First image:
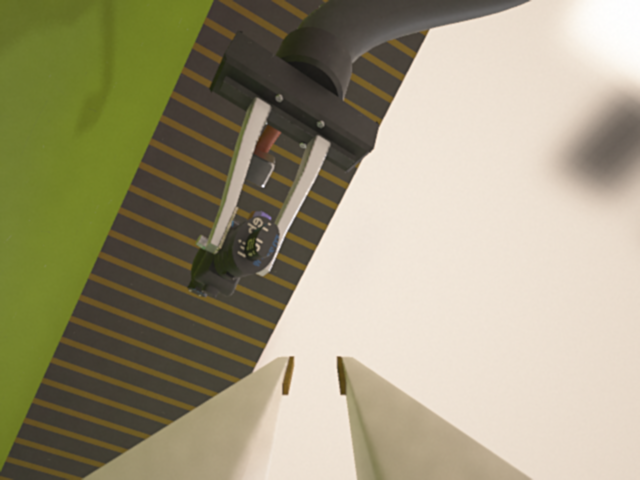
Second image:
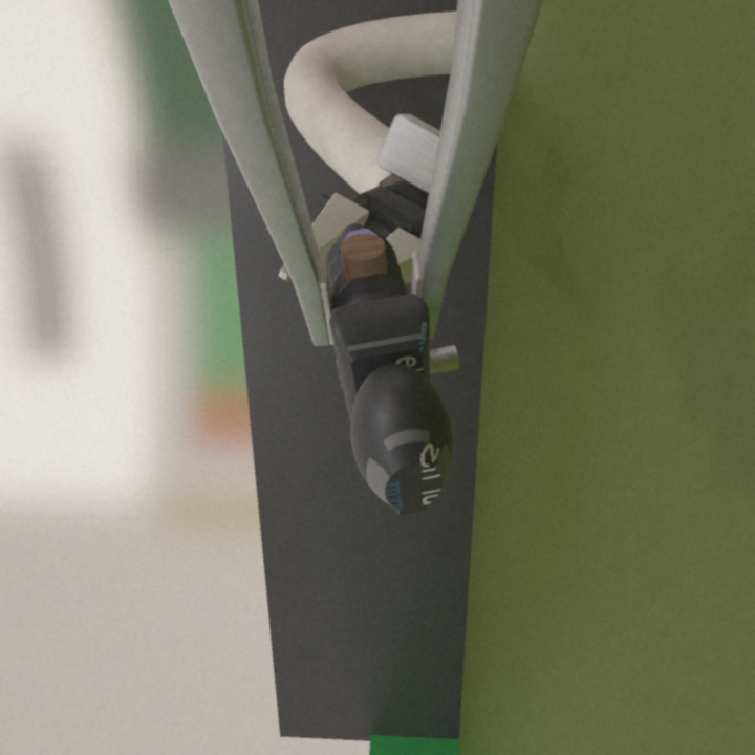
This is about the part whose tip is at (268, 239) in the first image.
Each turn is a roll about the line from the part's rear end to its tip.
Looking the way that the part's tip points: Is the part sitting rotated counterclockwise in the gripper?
yes

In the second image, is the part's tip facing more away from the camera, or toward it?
away

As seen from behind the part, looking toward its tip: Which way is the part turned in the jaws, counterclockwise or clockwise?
counterclockwise

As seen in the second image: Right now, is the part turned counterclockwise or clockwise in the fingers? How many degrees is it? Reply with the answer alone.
counterclockwise, 3.2°

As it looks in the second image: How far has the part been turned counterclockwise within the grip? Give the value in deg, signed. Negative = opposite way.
3.2
